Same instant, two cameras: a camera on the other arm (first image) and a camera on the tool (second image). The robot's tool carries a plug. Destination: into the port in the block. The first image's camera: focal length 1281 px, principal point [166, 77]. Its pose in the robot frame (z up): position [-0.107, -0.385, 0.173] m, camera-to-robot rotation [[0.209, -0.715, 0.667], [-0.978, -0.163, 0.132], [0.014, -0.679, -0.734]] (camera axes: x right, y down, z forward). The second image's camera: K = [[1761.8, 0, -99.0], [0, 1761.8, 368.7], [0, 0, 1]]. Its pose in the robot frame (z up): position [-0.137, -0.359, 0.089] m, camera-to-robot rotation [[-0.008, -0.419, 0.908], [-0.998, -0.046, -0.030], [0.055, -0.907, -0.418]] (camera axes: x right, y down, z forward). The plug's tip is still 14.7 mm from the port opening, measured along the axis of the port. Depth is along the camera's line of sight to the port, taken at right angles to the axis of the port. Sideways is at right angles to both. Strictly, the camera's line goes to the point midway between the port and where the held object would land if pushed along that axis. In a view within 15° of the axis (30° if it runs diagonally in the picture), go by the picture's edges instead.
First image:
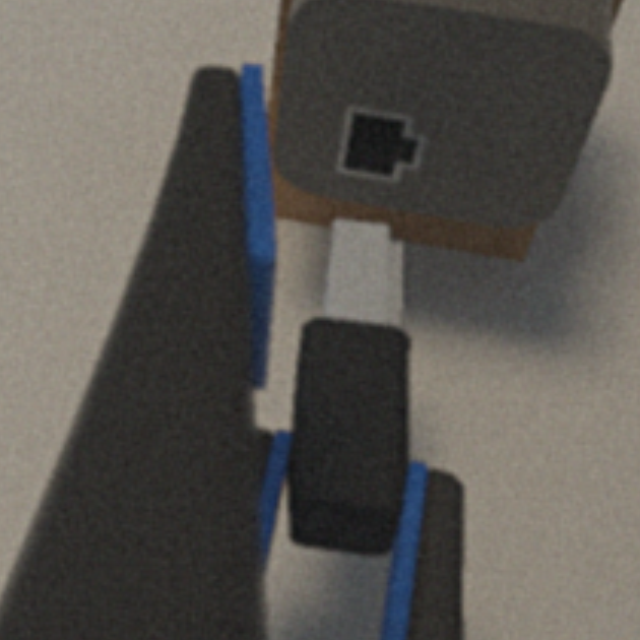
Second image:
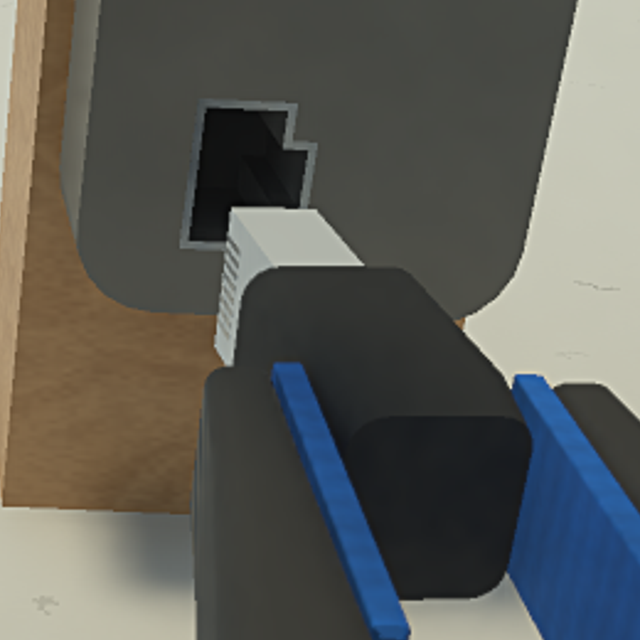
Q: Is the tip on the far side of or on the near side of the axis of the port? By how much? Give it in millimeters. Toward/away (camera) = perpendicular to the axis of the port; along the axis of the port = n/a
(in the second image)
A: far side, 2.7 mm
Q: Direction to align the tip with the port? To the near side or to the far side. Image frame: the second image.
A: near side
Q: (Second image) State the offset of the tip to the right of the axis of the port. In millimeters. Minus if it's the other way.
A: -2.0
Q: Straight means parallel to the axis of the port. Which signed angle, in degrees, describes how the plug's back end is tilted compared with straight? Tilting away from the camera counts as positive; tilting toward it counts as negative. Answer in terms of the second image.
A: +2°
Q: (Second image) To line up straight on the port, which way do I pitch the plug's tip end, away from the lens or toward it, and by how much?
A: Away from the lens, 2°
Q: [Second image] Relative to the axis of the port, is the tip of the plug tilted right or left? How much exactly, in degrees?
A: left, 3 degrees
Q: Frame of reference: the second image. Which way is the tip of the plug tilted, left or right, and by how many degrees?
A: Left, 3 degrees
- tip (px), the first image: [356, 248]
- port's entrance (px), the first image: [373, 145]
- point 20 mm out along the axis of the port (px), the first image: [356, 267]
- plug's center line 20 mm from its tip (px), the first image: [350, 387]
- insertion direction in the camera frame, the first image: [0.21, -0.72, 0.67]
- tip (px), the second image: [263, 277]
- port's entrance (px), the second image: [237, 177]
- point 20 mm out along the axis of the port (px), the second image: [285, 262]
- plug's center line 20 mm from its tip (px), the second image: [340, 386]
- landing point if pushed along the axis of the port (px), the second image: [229, 213]
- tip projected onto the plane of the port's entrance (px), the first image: [368, 160]
